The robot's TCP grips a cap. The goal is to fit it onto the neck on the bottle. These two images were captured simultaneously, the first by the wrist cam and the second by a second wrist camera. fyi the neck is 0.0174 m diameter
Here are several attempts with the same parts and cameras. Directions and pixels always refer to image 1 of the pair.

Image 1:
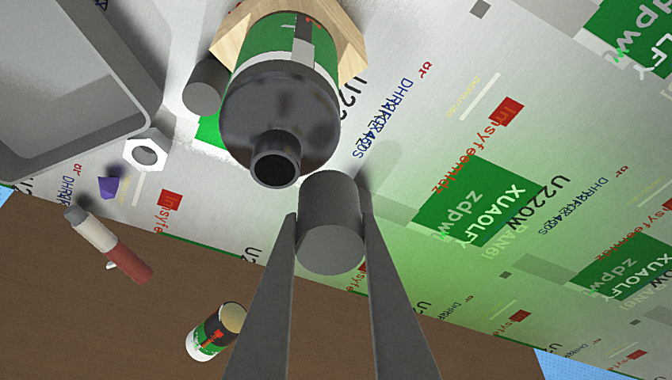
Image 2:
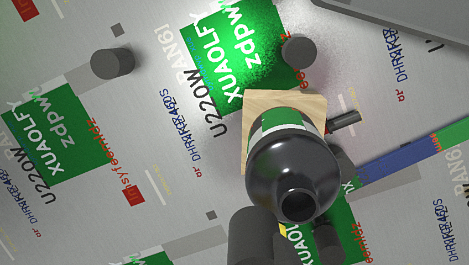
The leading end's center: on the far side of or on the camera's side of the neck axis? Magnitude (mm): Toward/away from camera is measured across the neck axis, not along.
7 mm to the far side
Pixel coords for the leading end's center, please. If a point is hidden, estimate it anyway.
(328, 193)
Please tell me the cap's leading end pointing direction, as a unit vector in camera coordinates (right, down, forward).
[-0.03, -0.59, 0.80]

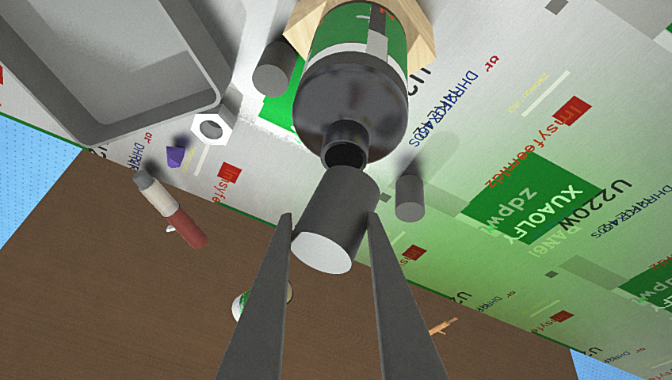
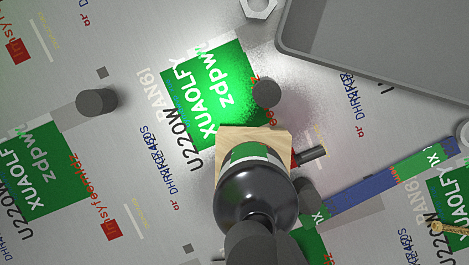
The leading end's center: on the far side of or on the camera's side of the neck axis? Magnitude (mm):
2 mm to the far side
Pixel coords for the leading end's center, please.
(351, 186)
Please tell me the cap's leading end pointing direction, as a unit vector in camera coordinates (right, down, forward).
[0.36, -0.72, 0.59]

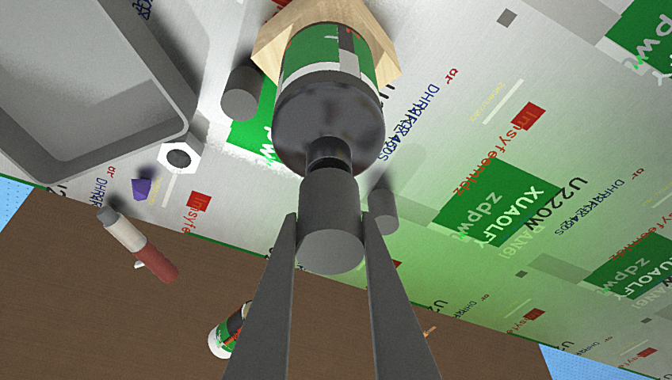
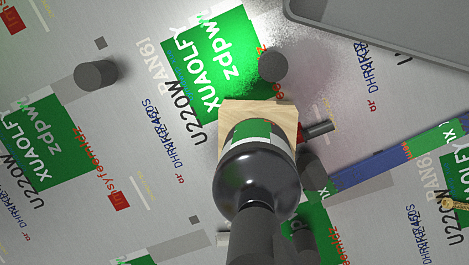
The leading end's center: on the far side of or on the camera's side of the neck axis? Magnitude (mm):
0 mm
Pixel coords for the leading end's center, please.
(329, 190)
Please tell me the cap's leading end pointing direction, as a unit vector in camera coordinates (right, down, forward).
[-0.02, -0.66, 0.75]
